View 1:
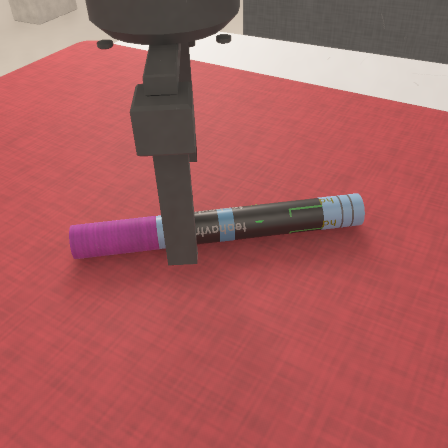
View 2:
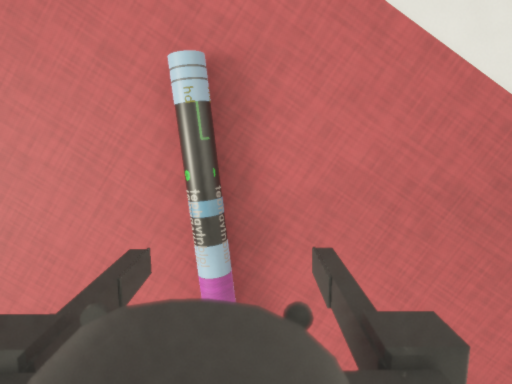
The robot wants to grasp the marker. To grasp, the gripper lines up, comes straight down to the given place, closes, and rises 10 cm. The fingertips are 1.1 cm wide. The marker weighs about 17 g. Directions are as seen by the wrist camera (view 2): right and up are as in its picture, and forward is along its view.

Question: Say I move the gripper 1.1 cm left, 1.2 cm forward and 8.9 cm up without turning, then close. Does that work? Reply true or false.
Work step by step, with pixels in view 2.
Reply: Open fingertips: (135, 53) and (283, 51)
Their height above the table: 0.7 cm
Way in: clear.
The fingers overlap it by 0.9 cm from their tips.
Width at the pads: 1.5 cm
Once gripped, the pads press on it head-on.
Weight: about 17 g
Center of mass: (207, 212), 6.9 cm horizontally from the middle of where it's gripped
The pads can hold that.
Answer: true
